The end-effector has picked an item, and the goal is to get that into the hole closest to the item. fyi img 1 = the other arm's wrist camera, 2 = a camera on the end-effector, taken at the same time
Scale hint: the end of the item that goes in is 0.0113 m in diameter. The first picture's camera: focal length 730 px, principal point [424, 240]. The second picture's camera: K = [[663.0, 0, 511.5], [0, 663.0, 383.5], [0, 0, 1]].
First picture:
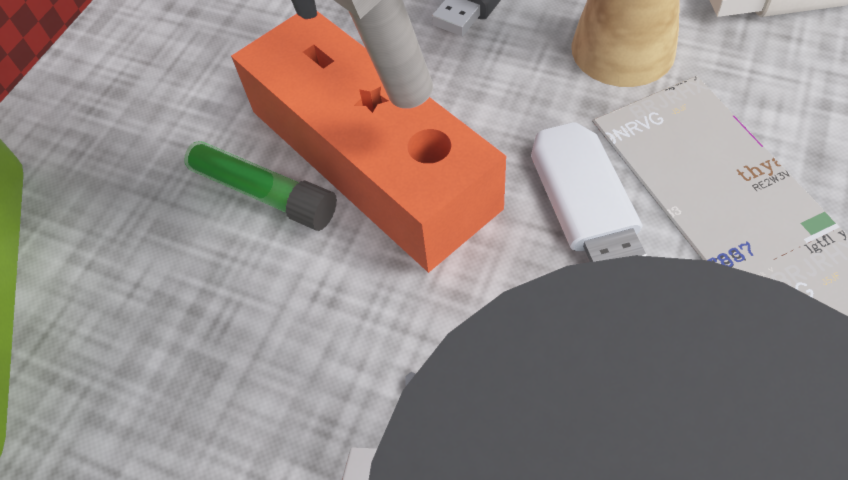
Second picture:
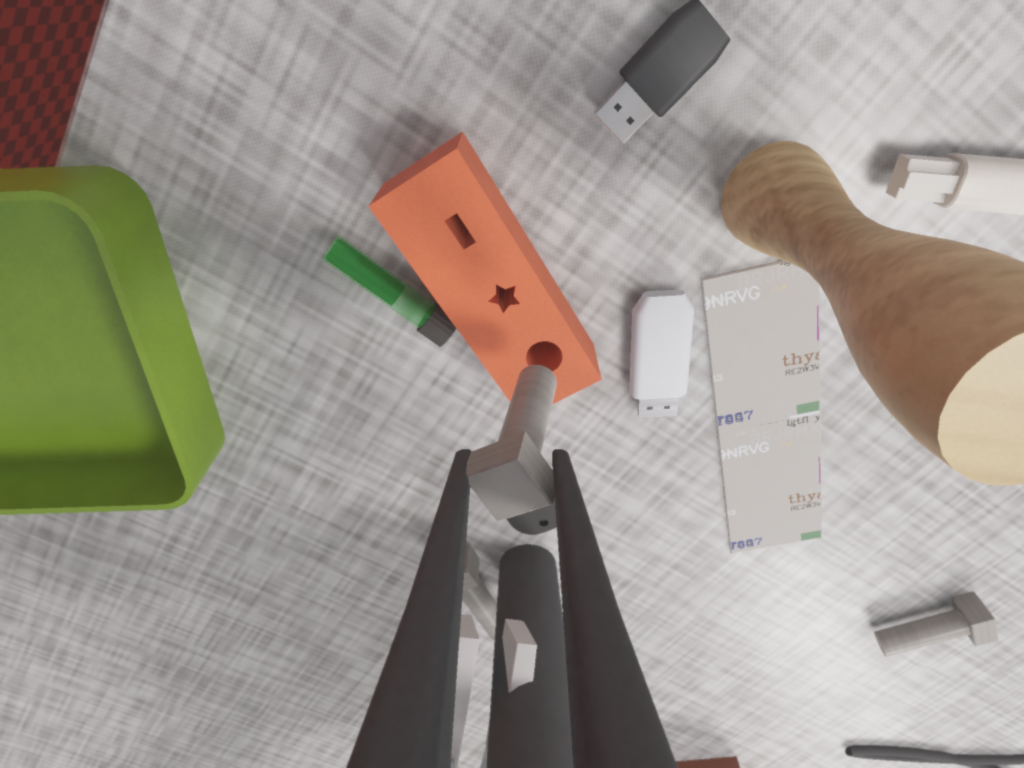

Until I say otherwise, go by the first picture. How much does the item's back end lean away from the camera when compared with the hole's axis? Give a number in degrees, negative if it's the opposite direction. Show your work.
Tip at [410, 89]
20 mm back along its center line: [387, 33]
If it were straight, that would be at [402, 25]
The difference has a component of 4.8 px towards the camera
At about 3.19 px/mm, that's 4.8 / 3.19 = 1.5 mm
Its back end leans asin(1.5 / 20) = 4° that way, so its tip points away from the camera
So: -4

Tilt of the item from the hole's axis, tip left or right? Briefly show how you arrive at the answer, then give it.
Tip at [410, 89]
20 mm back along its center line: [387, 33]
If it were straight, that would be at [402, 25]
The difference has a component of 15.9 px left
At about 4.57 px/mm, that's 15.9 / 4.57 = 3.5 mm
Its back end leans asin(3.5 / 20) = 10° that way, so its tip points right
So: right

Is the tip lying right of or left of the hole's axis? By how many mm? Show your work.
Tip at [410, 89], hole at [429, 146]
Gap along the axis ≈ 19.5 mm
Pushed straight in, it lands at [416, 140]
Its miss has a component of 12.0 px left
Scale that way ≈ 3.78 px/mm
Offset = 12.0 / 3.78 = 3.2 mm
So: left, 3.2 mm

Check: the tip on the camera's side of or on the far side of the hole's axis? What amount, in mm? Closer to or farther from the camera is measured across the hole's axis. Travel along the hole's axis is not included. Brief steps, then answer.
The first picture: tip at [410, 89], hole at [429, 146]
The second picture: tip at [537, 381], hole at [544, 357]
Let g be the gap along the axis, d the offset away from the first picture's camera, and s the offset to the right in the first picture
s ≈ -3.2 mm
In the first picture it looks 14.1 mm out along the axis: 0.63 g + 0.78 d + 0.01 s = 14.1
In the second picture it looks 6.7 mm out along the axis: 0.48 g - 0.86 d + 0.18 s = 6.7
Solving: g = 19.5 mm, d = 2.4 mm
So: far side, 2.4 mm
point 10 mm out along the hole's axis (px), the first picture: [426, 121]
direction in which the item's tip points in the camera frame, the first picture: [0.23, 0.43, 0.87]
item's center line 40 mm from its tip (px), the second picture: [512, 473]
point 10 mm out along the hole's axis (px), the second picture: [545, 373]
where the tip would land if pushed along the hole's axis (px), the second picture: [535, 349]
